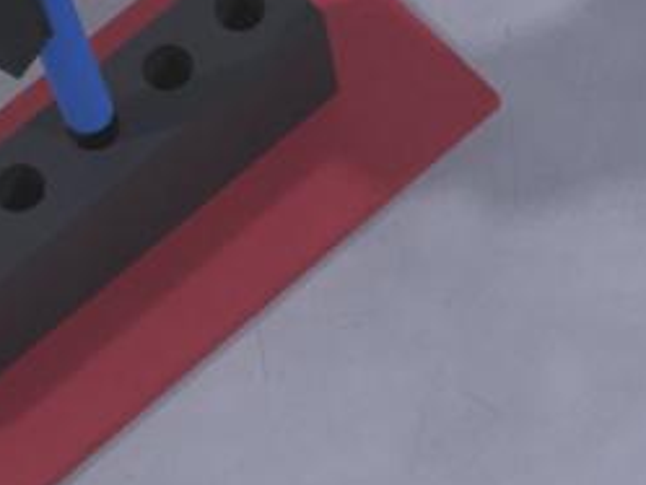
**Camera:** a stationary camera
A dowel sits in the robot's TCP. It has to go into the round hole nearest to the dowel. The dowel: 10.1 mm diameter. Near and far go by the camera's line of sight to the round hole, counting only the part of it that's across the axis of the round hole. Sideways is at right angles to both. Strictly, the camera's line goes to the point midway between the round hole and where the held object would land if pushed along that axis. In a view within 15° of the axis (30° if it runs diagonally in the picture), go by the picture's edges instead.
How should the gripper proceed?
It's lined up and straight, so guide it straight in.
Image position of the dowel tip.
(88, 111)
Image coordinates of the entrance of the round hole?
(94, 127)
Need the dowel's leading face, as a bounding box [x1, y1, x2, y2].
[63, 89, 112, 133]
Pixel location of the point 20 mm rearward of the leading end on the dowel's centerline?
(70, 65)
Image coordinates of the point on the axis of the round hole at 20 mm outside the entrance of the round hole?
(76, 82)
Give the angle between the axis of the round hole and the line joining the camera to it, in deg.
28°
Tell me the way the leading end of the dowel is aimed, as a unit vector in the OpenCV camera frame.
[-0.02, 0.33, 0.94]
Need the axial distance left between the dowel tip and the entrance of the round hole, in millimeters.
7.5 mm
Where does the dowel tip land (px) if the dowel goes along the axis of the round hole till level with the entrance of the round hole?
(94, 127)
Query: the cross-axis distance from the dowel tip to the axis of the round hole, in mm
0.1 mm
